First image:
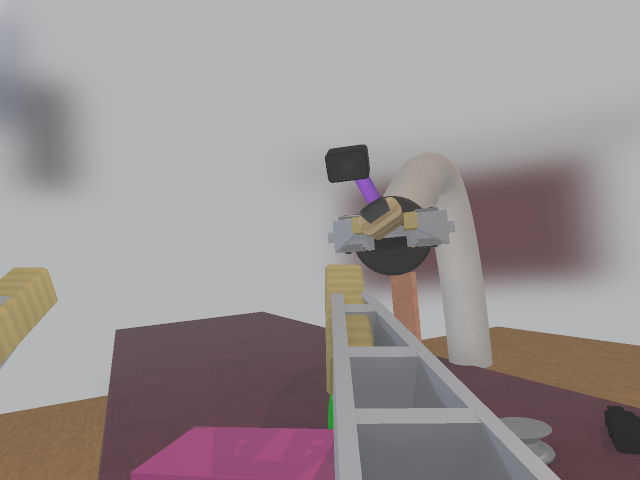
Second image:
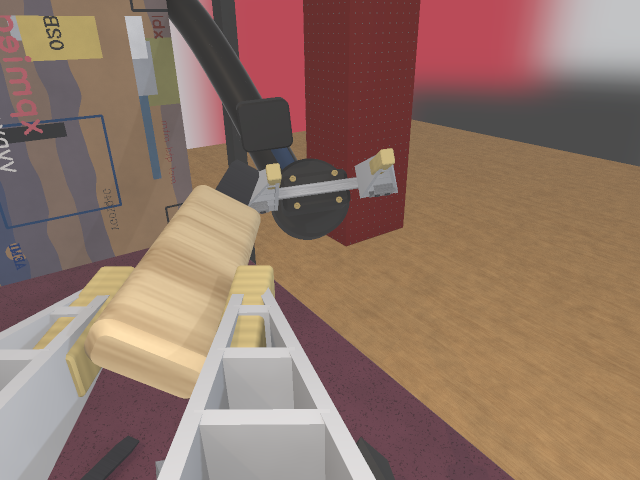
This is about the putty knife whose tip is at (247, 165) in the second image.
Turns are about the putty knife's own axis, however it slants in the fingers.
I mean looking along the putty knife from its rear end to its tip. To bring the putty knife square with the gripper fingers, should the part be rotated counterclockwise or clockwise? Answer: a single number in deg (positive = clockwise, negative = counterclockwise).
-30

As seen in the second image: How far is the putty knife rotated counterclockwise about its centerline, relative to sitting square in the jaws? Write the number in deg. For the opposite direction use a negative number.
-30

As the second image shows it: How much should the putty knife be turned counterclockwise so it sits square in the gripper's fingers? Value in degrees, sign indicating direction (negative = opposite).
30

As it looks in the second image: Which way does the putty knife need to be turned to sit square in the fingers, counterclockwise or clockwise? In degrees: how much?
counterclockwise, 30°

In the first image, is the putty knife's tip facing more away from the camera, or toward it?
toward
